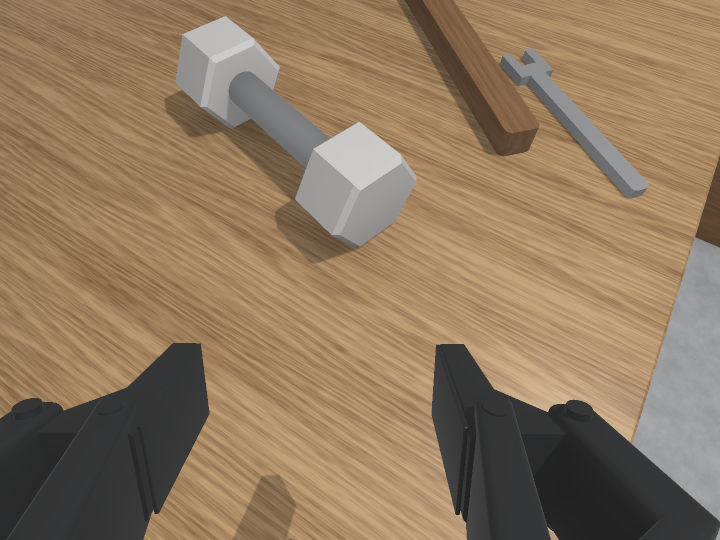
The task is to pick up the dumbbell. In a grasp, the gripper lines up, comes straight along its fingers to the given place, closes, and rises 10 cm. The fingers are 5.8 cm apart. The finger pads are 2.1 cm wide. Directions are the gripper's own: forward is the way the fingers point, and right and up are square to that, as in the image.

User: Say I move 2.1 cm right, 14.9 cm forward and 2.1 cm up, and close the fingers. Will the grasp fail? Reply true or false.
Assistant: true
